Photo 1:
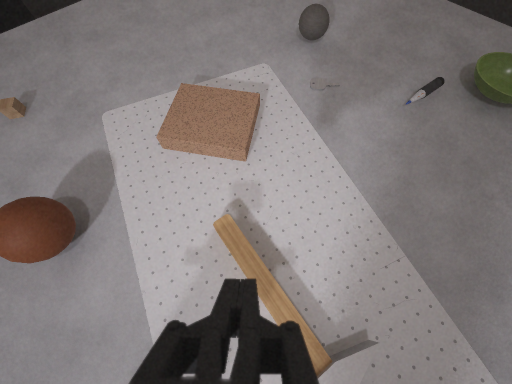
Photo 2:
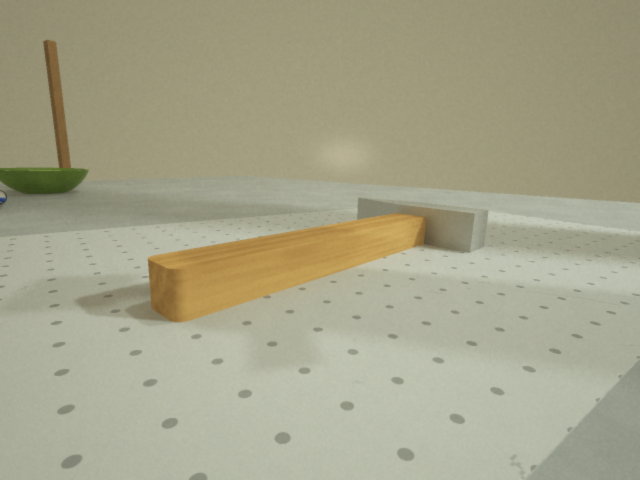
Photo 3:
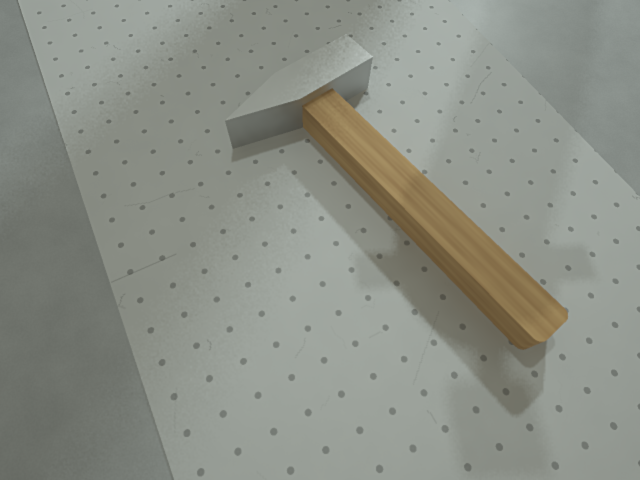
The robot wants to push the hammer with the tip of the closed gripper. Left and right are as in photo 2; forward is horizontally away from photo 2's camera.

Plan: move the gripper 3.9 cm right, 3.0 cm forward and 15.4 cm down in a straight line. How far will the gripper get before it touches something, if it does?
About 15.4 cm
